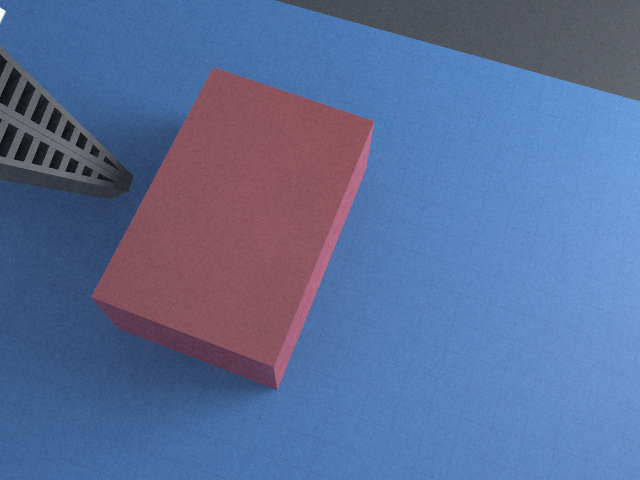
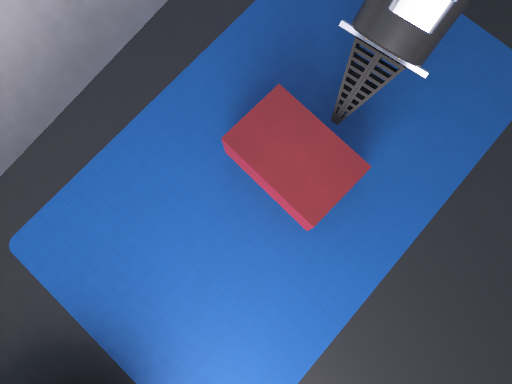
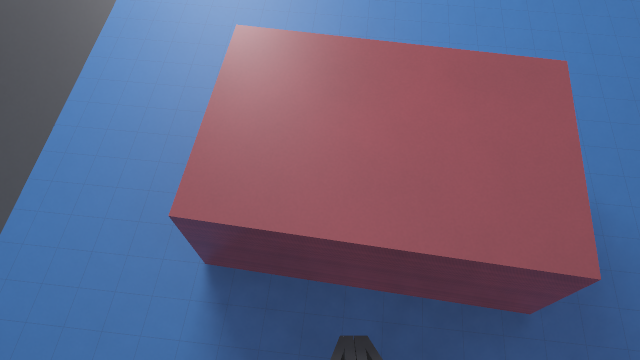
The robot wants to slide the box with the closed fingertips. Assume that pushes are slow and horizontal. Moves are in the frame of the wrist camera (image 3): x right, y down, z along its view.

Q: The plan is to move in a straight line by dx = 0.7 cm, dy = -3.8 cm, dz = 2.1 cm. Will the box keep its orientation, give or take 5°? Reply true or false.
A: true
